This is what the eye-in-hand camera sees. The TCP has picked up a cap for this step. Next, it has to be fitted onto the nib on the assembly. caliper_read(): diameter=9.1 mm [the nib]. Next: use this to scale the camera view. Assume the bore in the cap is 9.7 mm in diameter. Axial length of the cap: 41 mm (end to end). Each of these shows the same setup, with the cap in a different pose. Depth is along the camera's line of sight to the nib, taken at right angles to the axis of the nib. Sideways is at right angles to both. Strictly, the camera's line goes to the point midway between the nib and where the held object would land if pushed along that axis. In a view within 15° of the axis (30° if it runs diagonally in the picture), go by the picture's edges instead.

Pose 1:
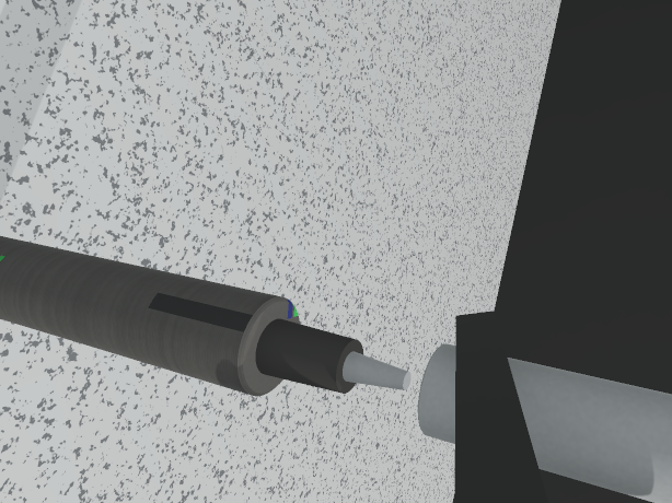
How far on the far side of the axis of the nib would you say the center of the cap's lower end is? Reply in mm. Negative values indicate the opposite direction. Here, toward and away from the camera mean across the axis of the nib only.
0.0
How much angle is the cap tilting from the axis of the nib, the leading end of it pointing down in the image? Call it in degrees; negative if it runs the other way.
0.0
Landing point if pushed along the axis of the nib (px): [407, 381]

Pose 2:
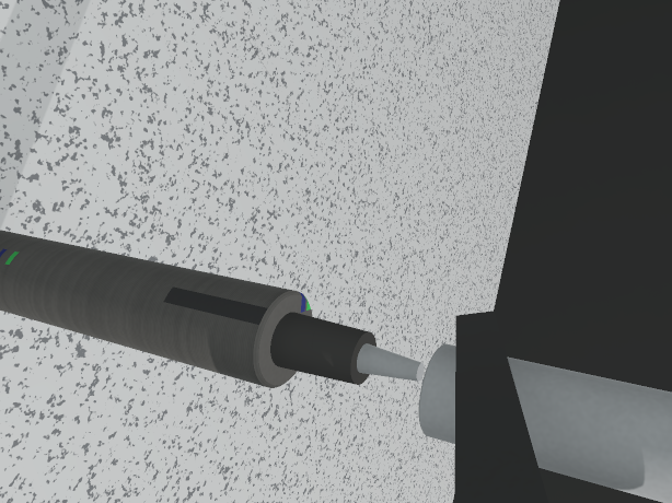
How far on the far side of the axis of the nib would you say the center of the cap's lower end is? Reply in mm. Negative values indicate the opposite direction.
-2.1
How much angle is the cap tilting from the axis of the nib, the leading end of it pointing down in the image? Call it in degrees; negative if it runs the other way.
0.4
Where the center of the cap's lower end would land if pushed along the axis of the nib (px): [412, 382]

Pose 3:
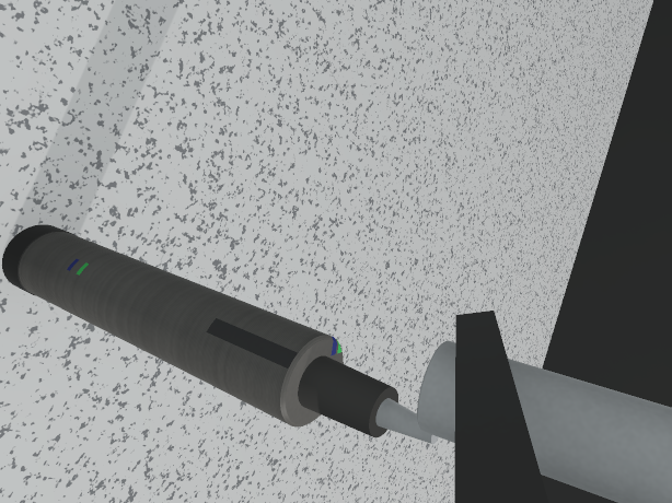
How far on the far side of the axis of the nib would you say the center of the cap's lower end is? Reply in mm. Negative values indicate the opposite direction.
-9.5
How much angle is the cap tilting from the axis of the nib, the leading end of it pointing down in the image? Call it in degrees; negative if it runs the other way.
3.5
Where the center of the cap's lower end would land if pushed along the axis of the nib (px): [427, 381]

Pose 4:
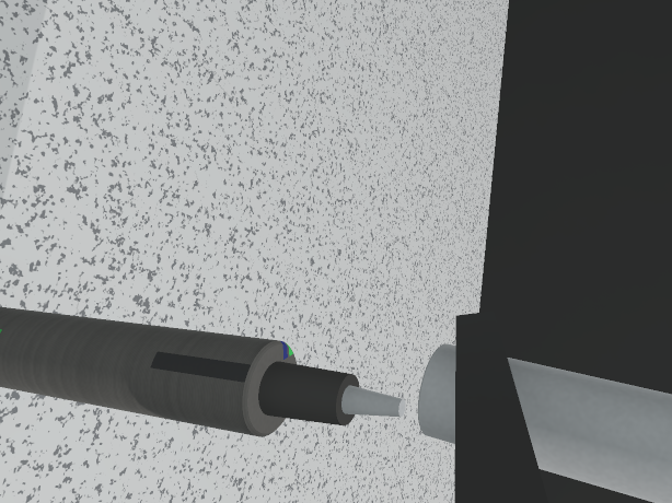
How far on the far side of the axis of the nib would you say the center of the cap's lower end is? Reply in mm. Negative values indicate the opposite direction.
-9.1
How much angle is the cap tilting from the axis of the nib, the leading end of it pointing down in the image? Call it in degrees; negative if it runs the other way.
-5.8
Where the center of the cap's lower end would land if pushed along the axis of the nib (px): [382, 381]

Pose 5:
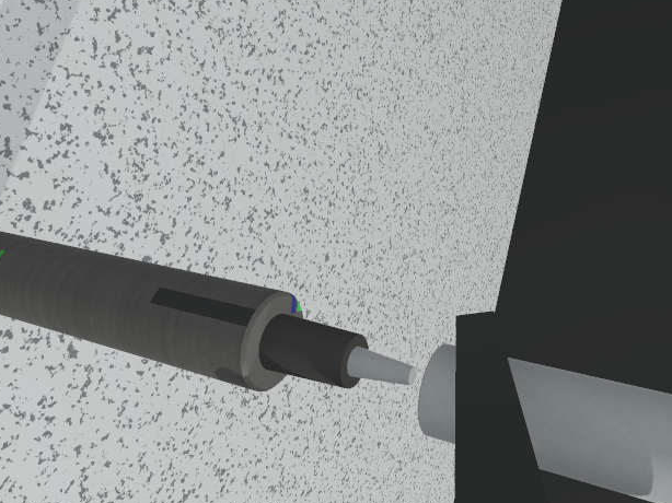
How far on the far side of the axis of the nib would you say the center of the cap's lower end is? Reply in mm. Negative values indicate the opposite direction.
1.2
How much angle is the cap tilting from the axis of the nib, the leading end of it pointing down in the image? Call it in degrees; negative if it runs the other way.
0.0
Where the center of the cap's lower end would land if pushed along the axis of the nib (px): [414, 382]

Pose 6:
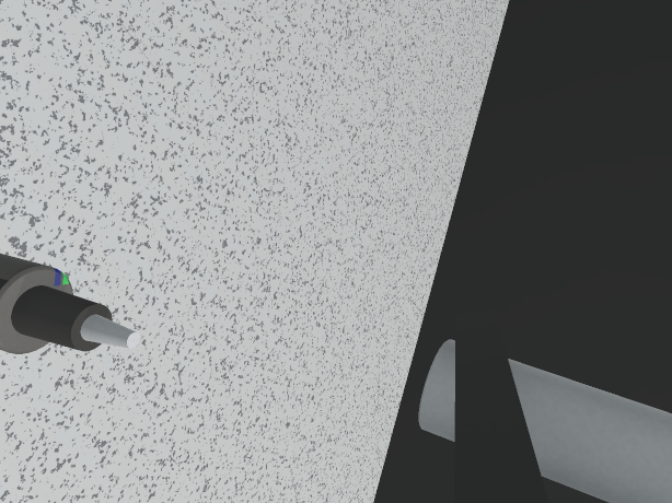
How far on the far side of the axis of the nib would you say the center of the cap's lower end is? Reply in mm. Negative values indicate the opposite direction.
4.9
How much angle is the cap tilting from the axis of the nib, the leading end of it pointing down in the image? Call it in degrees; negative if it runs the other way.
-4.2
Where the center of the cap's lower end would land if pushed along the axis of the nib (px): [167, 309]

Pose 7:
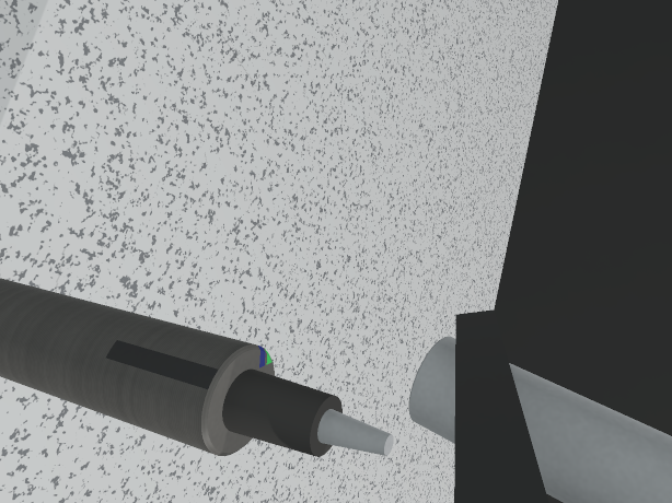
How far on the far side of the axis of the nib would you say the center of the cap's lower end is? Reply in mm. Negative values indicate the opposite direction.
6.4
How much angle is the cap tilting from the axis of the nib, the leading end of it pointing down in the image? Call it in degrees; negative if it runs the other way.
-11.0
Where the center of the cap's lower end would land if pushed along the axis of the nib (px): [423, 375]
